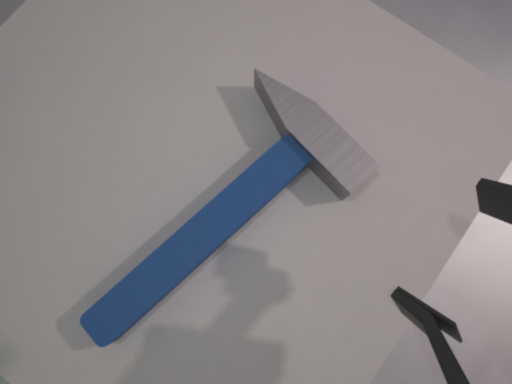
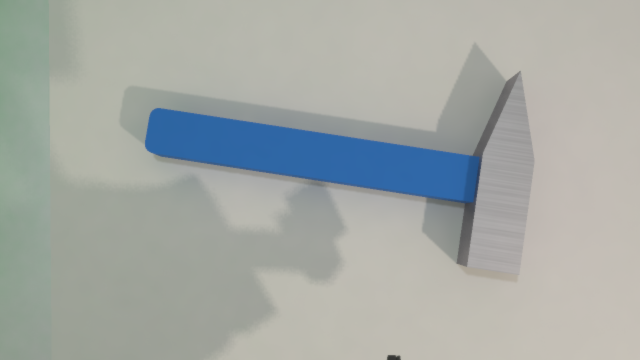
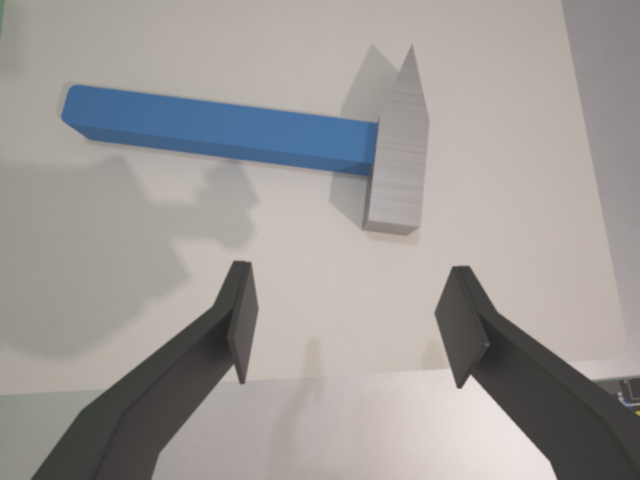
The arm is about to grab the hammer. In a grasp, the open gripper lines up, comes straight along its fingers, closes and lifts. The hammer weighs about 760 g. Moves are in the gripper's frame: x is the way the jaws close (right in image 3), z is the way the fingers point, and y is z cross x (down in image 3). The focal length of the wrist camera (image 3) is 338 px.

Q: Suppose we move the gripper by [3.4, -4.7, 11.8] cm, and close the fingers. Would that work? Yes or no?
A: No
